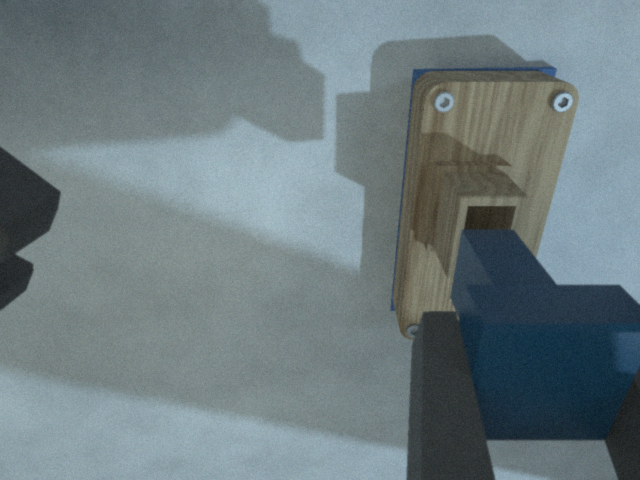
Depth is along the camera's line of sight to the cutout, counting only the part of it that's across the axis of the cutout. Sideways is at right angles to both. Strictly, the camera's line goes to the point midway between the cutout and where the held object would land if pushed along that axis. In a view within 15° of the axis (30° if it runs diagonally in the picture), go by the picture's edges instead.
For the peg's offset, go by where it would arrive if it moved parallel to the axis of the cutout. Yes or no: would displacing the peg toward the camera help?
No
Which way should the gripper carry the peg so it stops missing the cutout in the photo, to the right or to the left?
It should carry it to the right.
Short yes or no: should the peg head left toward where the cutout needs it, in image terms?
No
